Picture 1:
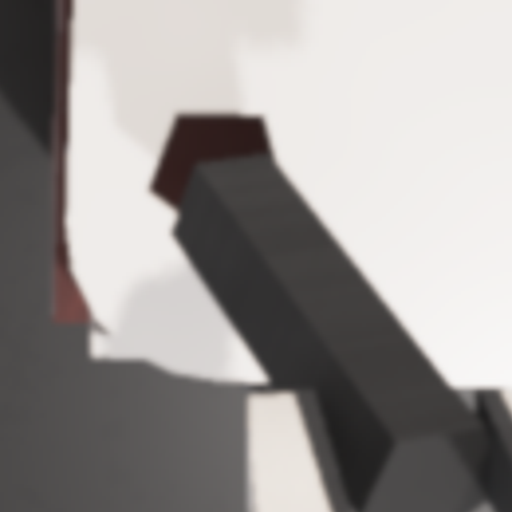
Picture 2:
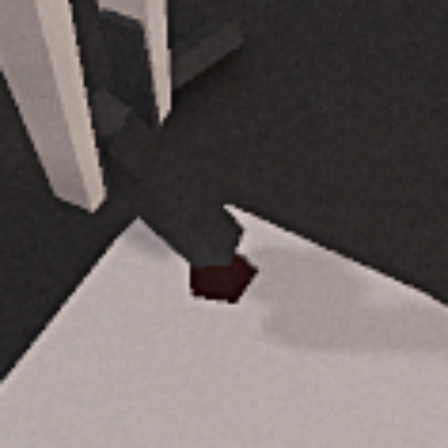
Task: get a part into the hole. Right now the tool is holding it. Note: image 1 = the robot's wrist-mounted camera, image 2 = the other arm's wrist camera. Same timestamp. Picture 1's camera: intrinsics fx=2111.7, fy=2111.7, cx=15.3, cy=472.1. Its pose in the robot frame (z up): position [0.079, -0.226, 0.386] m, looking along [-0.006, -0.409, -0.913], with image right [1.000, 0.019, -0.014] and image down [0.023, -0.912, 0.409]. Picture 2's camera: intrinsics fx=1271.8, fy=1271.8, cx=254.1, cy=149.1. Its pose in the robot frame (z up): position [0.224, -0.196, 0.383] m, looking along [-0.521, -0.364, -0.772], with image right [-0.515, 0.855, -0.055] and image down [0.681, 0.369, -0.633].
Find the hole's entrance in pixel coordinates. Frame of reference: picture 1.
(217, 172)
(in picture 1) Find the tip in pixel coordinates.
(230, 206)
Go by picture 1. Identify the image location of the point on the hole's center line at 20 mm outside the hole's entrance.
(230, 224)
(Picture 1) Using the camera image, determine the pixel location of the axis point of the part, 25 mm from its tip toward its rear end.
(318, 329)
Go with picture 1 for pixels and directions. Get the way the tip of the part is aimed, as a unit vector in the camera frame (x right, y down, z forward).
[-0.28, -0.59, 0.76]
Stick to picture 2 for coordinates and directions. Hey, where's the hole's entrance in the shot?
(221, 274)
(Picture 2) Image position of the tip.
(214, 240)
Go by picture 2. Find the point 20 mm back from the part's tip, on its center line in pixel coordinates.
(173, 199)
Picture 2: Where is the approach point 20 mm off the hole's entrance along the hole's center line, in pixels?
(213, 220)
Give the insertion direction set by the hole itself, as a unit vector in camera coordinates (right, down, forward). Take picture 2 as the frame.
[0.06, 0.63, 0.77]
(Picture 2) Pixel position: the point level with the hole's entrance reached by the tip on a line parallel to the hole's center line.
(219, 275)
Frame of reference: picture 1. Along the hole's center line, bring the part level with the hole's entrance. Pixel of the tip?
(221, 172)
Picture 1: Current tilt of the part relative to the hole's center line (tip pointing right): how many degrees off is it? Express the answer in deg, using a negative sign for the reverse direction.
-13
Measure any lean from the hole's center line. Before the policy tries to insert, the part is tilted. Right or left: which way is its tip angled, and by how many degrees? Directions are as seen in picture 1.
Left, 13 degrees
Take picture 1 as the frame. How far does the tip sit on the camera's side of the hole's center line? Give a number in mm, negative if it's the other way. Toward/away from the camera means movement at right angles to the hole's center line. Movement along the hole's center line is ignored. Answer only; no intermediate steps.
-0.2
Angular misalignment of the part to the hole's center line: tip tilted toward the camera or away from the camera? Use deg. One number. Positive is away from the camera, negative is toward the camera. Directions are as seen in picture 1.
-18
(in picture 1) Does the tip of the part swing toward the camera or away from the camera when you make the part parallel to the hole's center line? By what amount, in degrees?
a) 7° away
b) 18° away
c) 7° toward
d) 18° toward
b
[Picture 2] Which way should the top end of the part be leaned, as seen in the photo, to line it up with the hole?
Right
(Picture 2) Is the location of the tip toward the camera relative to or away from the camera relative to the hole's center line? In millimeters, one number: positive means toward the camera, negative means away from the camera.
+0.3
